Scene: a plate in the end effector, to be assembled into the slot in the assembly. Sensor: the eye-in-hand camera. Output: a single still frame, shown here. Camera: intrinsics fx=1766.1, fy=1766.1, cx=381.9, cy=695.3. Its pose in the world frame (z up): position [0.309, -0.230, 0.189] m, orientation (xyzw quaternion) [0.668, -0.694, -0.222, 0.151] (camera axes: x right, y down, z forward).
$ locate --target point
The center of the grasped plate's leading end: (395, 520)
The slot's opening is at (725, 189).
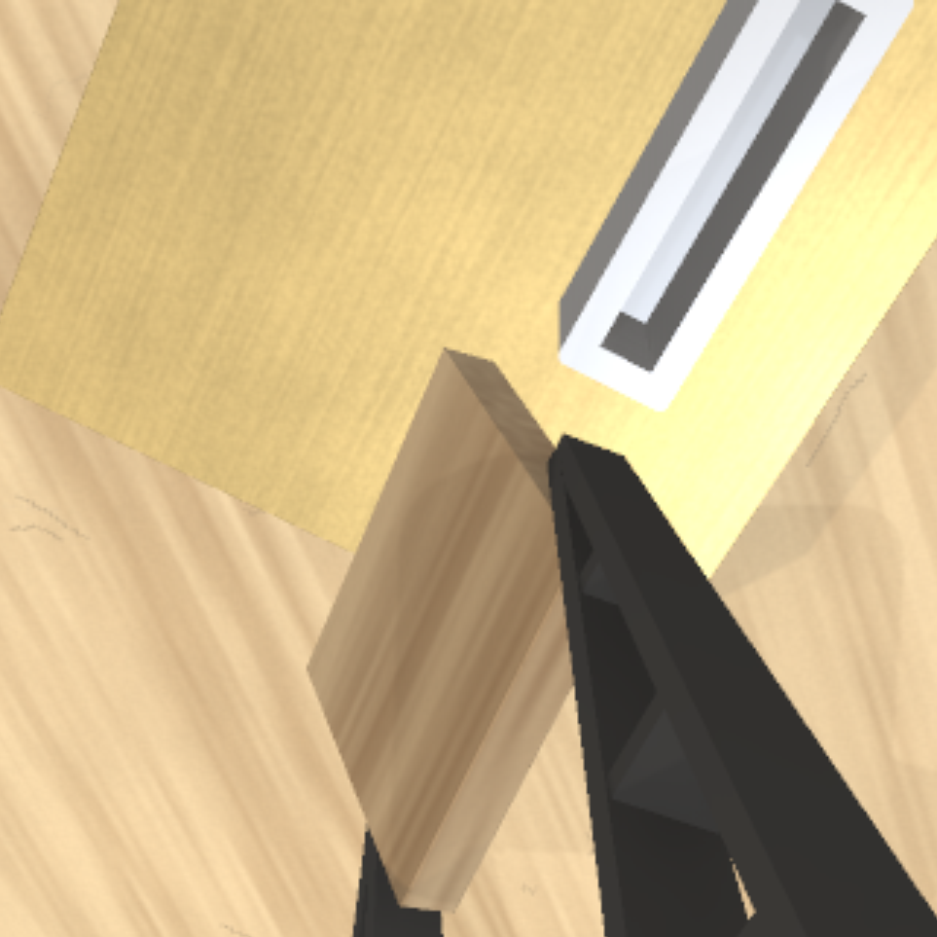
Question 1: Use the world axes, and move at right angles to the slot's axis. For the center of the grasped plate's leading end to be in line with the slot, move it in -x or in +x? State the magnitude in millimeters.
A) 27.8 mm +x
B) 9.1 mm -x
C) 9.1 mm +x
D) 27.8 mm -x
A
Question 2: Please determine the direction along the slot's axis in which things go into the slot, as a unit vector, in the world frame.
[0.00, 0.00, -1.00]
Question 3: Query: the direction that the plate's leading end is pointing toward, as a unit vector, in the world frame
[0.12, 0.33, -0.94]
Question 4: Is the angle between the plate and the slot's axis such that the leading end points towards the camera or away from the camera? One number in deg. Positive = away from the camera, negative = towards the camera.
-7
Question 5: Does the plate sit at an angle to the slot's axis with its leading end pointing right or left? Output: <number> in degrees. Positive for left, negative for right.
+20
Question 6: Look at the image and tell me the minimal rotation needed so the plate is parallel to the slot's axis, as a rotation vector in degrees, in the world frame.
[-19, 7, 0]
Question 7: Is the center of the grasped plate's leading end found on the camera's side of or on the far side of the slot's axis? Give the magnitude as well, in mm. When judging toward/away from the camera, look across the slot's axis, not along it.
Far side, 28.4 mm
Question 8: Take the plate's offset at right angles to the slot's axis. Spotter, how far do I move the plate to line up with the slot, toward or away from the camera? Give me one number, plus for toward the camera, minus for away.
+28.4 mm
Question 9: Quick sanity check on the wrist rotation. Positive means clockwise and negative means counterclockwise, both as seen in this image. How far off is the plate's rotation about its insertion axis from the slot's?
-4°
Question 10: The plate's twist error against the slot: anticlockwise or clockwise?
The twist error is anticlockwise.
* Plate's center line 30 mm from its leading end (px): (490, 702)
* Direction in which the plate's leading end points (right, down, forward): [-0.26, -0.58, 0.78]
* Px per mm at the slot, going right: 11.2
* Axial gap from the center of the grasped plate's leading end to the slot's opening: 9.4 mm
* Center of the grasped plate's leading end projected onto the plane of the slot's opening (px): (402, 480)
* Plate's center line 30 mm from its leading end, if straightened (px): (365, 678)
